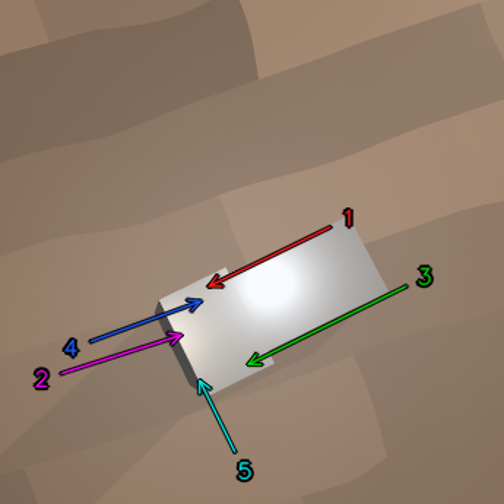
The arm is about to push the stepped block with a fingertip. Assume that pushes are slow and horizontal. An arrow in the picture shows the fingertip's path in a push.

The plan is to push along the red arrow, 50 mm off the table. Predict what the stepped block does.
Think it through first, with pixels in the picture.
The push goes from [330, 227] to [209, 286].
In the picture, it goes mostly left.
The center of mass is at [244, 314]. Projected to the push's height, it's at [263, 307].
The push's line passes above the center of mass.
Pushing left, above the center of mass, turns it counterclockwise.
Answer: It slides, and turns counterclockwise by about 15° (seen from above).
